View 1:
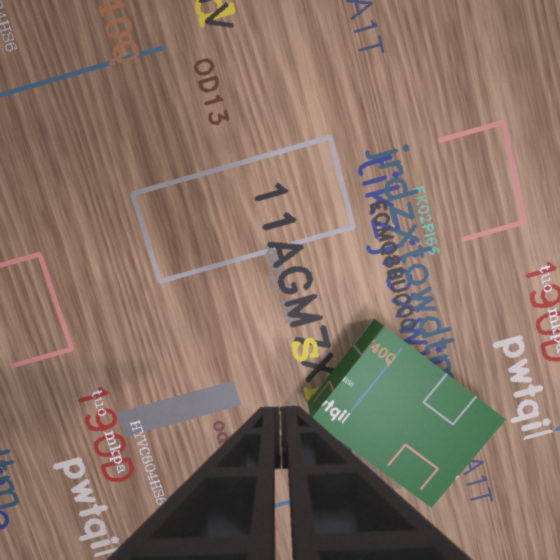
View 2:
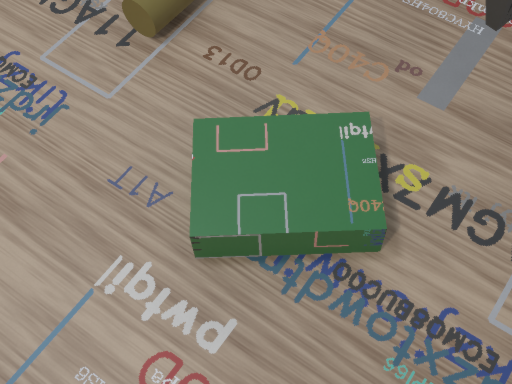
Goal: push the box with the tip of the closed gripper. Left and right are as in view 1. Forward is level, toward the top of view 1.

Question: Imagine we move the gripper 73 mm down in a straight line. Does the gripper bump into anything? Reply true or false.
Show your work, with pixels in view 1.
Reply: Path of the gripper's tip: (280, 413) to (278, 351)
Height above the table: 97 mm to 24 mm
Nothing is in the way.
Answer: false
